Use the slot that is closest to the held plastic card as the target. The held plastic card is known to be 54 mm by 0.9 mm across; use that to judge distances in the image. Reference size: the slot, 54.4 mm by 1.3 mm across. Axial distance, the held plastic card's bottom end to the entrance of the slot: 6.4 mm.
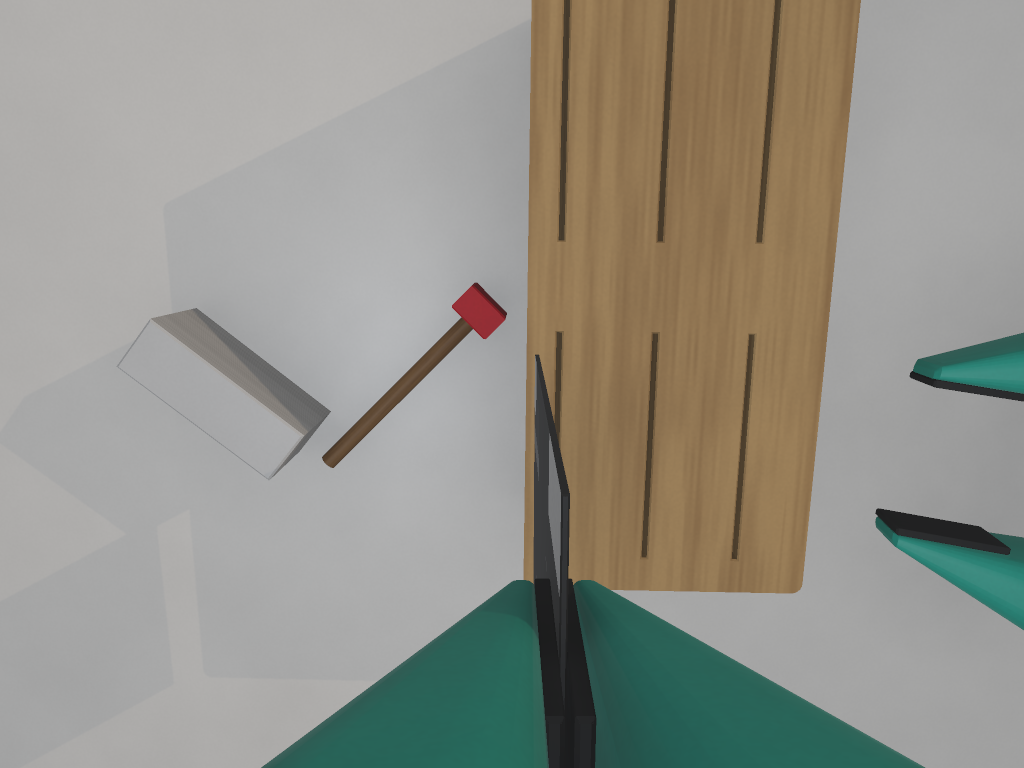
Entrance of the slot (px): [556, 448]
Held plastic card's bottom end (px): [536, 472]
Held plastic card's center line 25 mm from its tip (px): [540, 514]
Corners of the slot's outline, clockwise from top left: [556, 337], [562, 337], [556, 552], [551, 552]
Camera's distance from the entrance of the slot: 16.9 cm
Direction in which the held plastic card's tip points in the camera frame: [0.00, -0.21, 0.98]
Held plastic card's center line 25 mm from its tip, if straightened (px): [537, 514]
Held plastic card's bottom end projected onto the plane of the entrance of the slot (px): [535, 463]
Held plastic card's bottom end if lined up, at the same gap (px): [557, 456]
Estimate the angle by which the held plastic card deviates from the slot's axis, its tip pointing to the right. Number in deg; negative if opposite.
-1
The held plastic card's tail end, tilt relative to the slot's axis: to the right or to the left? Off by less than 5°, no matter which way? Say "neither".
neither
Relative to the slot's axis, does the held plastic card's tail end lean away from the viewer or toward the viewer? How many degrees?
0°
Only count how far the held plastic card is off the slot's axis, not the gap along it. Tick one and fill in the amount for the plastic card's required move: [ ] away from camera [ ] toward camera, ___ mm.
Toward camera, 3 mm
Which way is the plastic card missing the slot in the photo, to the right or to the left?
It's missing it to the left.
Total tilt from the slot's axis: 1°
